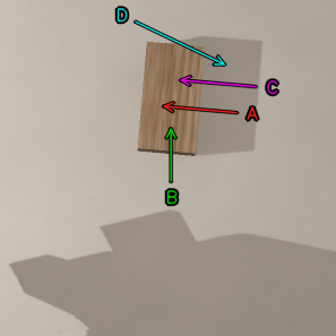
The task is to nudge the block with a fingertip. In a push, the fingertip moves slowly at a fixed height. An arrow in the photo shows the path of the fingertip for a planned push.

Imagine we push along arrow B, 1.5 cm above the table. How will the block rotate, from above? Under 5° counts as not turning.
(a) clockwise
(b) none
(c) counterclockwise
b
